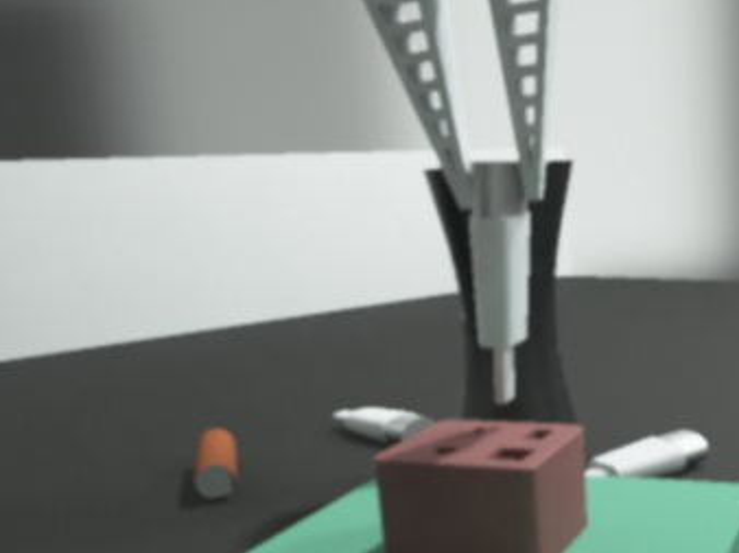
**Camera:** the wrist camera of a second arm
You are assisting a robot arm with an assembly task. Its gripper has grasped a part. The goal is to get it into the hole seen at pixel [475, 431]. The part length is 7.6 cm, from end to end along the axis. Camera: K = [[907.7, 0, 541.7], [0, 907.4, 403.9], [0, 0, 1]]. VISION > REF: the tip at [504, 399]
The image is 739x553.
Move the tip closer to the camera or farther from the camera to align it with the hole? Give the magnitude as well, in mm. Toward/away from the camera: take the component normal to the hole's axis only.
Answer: Hard to tell from this view: somewhere between 11.0 mm closer and 1.0 mm farther. I'd look again from closer, or from another side.
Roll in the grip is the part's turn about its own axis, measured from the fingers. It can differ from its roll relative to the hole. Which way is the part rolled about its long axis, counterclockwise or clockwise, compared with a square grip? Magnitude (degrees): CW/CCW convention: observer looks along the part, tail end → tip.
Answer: Unclear from this view: probably between 16 degrees clockwise and 17 degrees counterclockwise. A closer look or another angle would help.
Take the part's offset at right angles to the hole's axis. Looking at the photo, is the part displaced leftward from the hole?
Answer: No
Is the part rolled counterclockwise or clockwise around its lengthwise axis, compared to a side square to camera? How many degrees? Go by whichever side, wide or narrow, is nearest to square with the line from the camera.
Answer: Hard to tell from this view: probably between 31 degrees clockwise and 1 degree counterclockwise. A closer look or another angle would help.
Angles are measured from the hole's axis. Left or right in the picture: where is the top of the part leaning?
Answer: Right
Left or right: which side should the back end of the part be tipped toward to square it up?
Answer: Left
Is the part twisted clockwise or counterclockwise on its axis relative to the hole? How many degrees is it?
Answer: Can't tell exactly from this view: somewhere between 5 degrees clockwise and 27 degrees counterclockwise. I'd look again from closer, or from another side.
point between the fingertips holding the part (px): [501, 202]
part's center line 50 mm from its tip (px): [500, 245]
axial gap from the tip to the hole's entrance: 8.9 mm
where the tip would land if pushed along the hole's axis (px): [506, 425]
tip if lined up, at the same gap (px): [473, 405]
